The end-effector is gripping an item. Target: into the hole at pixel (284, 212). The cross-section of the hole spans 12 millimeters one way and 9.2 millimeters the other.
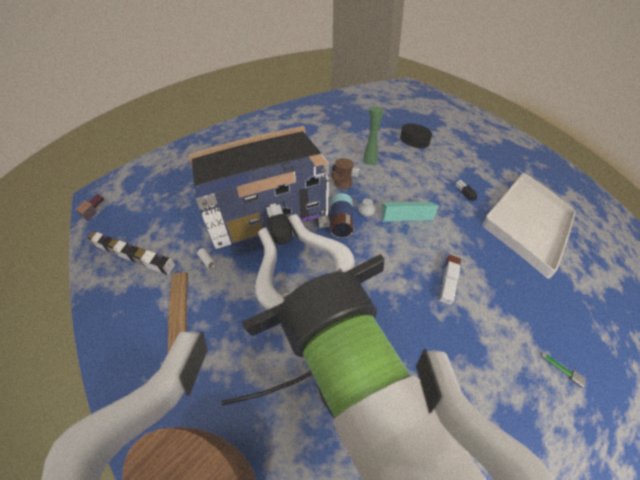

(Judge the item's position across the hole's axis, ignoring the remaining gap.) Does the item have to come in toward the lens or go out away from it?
out
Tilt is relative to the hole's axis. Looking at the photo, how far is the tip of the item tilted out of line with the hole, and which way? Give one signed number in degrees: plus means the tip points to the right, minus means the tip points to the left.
4°
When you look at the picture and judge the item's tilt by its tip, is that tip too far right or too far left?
The tip is too far right.
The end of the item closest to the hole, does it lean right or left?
It leans right.
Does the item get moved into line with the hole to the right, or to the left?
right
